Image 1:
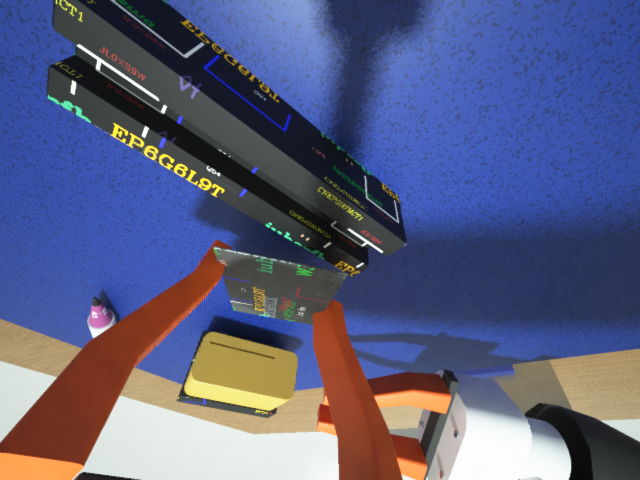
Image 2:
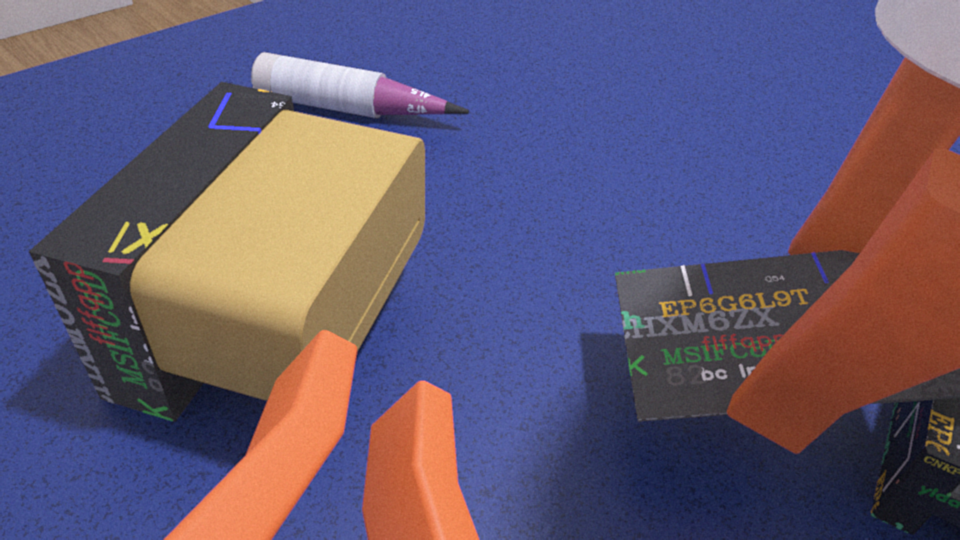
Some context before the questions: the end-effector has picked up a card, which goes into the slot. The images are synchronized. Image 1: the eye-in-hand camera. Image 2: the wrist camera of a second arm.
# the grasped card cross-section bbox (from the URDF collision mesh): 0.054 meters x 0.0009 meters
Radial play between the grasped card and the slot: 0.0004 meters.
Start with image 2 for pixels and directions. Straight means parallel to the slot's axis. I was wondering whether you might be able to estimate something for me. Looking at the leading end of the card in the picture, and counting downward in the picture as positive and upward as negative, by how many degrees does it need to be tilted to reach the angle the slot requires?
-19°
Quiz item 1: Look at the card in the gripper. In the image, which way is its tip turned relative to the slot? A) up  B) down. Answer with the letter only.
B
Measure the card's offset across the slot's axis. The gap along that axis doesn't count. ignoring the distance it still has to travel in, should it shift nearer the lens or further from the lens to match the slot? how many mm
further from the lens, 3 mm
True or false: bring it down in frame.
False
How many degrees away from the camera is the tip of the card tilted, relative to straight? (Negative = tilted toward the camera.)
-2°
